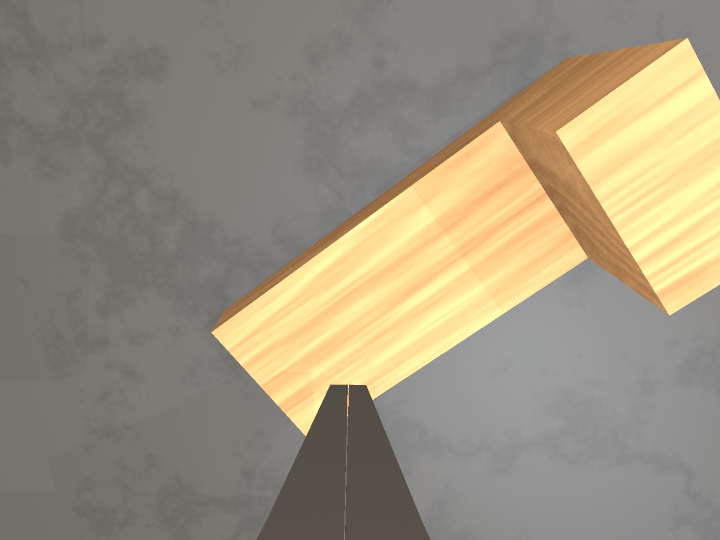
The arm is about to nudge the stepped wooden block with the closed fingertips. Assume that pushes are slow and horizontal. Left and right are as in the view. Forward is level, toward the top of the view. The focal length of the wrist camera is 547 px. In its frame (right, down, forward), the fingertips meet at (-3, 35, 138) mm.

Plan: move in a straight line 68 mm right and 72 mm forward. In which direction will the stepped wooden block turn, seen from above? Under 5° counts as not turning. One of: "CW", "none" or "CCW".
none
